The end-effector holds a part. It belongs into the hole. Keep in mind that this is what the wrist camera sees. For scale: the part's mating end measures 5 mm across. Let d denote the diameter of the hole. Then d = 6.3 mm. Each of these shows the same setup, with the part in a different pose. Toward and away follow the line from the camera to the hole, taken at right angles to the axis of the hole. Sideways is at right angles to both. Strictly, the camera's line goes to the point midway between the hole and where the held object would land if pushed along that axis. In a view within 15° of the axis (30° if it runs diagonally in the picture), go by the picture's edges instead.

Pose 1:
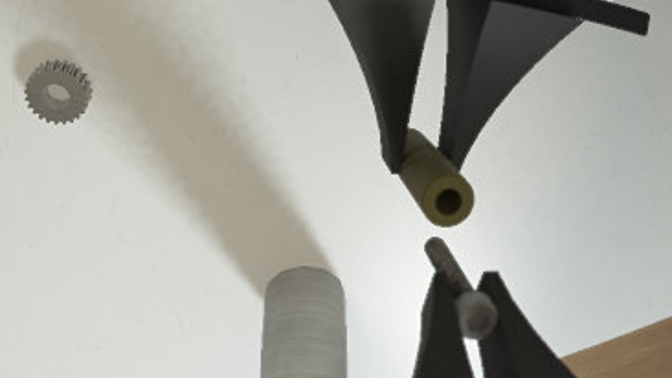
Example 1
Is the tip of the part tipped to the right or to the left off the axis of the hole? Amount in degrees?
1° right
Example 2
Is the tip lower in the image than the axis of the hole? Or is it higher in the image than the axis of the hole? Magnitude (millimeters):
8.2 mm lower
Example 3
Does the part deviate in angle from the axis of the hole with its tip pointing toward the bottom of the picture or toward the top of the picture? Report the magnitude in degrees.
1° down
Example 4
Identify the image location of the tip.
(434, 246)

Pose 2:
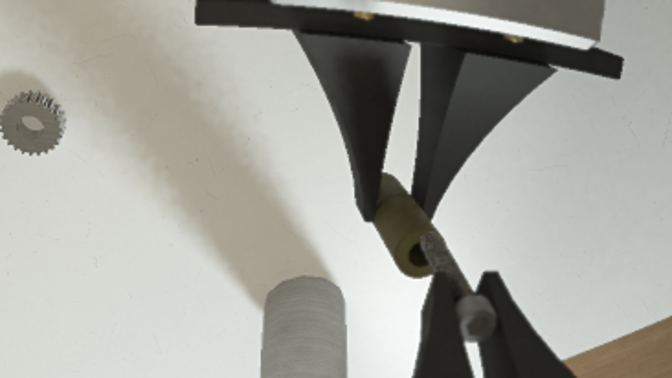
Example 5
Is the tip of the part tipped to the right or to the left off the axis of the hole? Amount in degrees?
1° right
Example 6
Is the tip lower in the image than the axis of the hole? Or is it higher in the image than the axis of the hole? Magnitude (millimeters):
5.1 mm higher
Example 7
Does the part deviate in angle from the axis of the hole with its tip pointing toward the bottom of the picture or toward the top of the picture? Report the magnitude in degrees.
3° up
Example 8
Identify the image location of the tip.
(431, 241)

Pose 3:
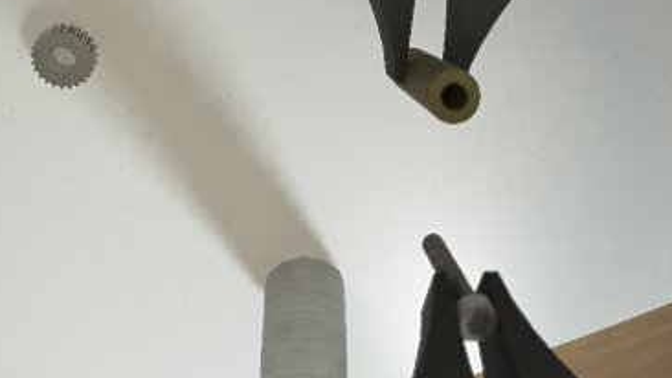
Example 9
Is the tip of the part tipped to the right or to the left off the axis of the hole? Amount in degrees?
1° left
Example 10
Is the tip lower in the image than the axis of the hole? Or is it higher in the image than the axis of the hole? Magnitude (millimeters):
29.7 mm lower
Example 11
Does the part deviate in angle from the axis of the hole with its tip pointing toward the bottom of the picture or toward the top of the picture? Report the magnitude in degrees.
2° up
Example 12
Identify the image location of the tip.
(432, 243)

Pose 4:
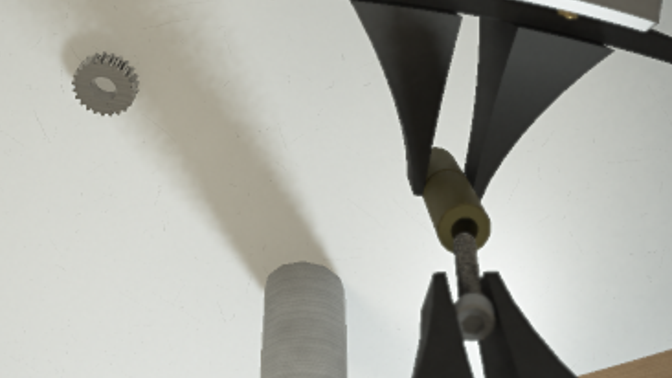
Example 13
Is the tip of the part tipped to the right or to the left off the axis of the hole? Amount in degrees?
7° right
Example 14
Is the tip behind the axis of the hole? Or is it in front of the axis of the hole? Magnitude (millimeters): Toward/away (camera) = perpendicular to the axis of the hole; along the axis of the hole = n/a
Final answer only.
1.1 mm behind
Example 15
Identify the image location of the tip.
(464, 242)
